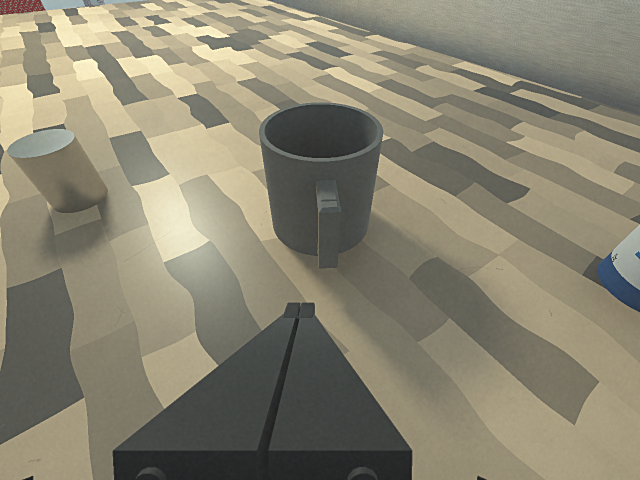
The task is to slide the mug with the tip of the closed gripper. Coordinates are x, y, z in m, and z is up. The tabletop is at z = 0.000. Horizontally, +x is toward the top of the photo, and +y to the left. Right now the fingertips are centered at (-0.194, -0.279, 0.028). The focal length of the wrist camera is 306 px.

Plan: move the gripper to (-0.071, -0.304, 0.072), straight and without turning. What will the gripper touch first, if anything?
The mug

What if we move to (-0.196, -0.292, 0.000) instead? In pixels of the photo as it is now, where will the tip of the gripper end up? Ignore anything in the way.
(325, 339)

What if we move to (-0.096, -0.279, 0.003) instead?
(307, 222)

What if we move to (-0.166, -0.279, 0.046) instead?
(301, 251)

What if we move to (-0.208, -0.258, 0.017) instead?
(262, 346)

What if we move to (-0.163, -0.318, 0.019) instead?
(365, 276)
